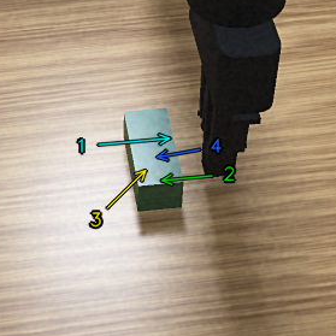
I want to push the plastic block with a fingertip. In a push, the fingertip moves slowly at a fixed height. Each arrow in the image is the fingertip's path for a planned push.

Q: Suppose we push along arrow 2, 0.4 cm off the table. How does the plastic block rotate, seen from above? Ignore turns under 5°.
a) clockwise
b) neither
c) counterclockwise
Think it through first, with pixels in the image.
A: The push goes from (212, 175) to (162, 180).
In the image, it goes mostly left.
The center of mass is at (152, 158). Projected to the push's height, it's at (151, 167).
The push's line passes below the center of mass.
Pushing left, below the center of mass, turns it clockwise.
Answer: a
